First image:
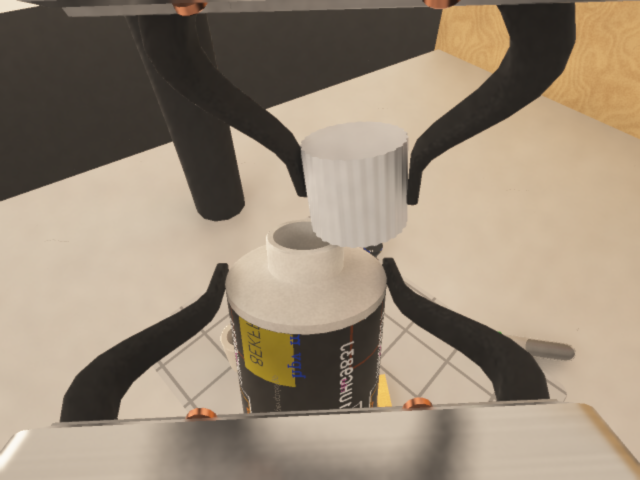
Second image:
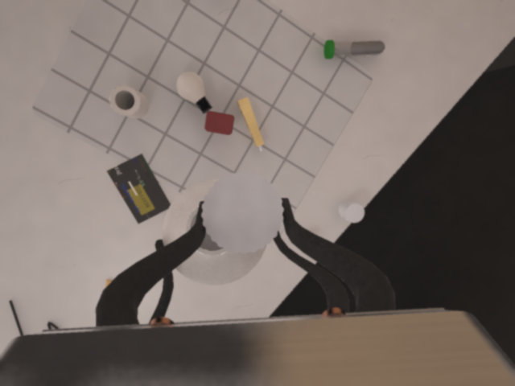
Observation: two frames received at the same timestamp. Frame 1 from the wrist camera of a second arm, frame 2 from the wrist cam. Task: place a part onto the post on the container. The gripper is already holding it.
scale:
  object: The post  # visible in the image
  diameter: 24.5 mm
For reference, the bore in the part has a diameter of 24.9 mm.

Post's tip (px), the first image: (305, 234)
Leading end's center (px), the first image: (358, 220)
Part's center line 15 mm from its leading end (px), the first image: (355, 176)
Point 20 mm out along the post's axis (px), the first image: (303, 172)
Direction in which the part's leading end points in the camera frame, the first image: [0.11, 0.82, 0.56]
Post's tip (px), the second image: (212, 228)
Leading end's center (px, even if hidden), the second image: (247, 211)
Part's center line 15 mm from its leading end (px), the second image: (244, 211)
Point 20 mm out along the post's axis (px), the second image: (207, 224)
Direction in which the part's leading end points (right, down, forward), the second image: [0.03, 0.05, 1.00]
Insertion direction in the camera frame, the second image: [-0.03, 0.19, 0.98]
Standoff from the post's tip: 3.5 mm
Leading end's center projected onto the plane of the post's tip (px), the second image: (247, 212)
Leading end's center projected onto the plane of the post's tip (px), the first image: (358, 230)

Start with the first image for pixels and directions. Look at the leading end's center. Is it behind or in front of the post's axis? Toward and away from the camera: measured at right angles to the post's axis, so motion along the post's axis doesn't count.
Behind

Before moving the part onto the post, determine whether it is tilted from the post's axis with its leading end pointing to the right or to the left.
Right

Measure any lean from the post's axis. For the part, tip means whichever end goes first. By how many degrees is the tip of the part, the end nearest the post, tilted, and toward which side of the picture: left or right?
6° to the right

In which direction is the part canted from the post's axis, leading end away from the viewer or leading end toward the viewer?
Away

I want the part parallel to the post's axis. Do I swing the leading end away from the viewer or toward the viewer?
Toward
